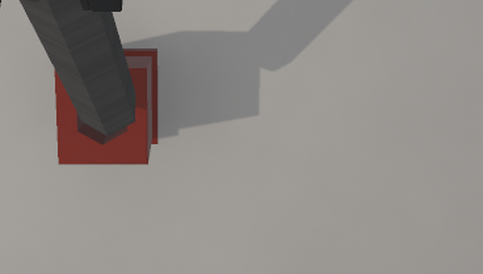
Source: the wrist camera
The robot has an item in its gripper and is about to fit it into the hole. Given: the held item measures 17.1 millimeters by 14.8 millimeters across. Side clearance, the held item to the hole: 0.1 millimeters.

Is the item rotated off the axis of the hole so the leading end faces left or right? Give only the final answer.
right

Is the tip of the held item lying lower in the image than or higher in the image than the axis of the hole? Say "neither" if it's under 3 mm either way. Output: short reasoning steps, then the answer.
Leading end at [109, 109], hole at [102, 117]
Gap along the axis ≈ 11.9 mm
Pushed straight in, it lands at [113, 102]
Its miss has a component of 14.4 px up in the image
Scale that way ≈ 3.26 px/mm
Offset = 14.4 / 3.26 = 4.4 mm
Answer: higher

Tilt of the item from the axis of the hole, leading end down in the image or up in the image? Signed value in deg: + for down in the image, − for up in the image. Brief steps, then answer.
Leading end at [109, 109]
50 mm back along its center line: [73, 18]
If it were straight, that would be at [87, 149]
The difference has a component of 126.2 px up in the image
At about 4.62 px/mm, that's 126.2 / 4.62 = 27.3 mm
Its tail end leans asin(27.3 / 50) = 33° that way, so its leading end points down in the image
Answer: 33

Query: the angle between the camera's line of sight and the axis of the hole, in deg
12

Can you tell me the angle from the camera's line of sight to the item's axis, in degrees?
25

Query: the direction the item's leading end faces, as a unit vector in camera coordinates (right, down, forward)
[0.00, 0.35, 0.94]

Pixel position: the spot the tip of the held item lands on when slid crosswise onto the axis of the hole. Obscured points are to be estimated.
[97, 124]

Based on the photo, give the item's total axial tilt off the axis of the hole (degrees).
33
